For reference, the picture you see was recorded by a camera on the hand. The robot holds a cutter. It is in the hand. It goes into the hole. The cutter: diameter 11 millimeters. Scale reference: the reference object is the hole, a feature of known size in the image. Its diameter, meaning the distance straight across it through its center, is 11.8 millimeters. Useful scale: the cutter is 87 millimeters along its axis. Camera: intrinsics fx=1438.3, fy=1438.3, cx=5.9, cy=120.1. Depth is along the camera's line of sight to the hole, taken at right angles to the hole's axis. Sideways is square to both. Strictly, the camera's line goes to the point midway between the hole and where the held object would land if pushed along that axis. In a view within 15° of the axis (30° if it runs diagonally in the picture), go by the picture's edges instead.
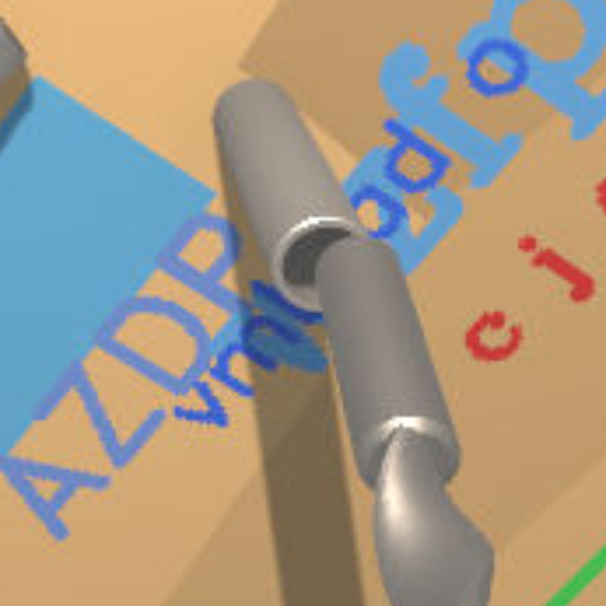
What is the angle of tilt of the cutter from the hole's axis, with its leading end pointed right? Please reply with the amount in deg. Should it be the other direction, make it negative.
7
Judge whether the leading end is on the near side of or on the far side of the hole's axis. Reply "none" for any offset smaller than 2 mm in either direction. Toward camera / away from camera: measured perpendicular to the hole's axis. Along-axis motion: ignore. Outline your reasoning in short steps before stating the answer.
Leading end at x=356, y=268, hole at x=325, y=266
Gap along the axis ≈ 8.7 mm
Pushed straight in, it lands at x=341, y=240
Its miss has a component of 16.7 px to the near side
Scale that way ≈ 6.59 px/mm
Offset = 16.7 / 6.59 = 2.5 mm
Final answer: Near side
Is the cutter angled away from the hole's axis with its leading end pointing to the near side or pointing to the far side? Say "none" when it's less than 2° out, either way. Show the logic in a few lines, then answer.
If it were straight, the cutter would be seen about 29° from end-on
It's seen about 33° from end-on
Its rear end leans 33 - 29 = 4° to the far side, so its leading end points to the near side
Final answer: Near side
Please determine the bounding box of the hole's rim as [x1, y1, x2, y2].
[281, 227, 368, 304]
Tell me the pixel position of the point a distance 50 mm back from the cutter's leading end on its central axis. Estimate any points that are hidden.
x=429, y=535
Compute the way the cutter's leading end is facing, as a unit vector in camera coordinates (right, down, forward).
[0.08, -0.44, 0.90]
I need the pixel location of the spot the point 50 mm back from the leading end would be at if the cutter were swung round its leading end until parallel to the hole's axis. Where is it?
x=476, y=494
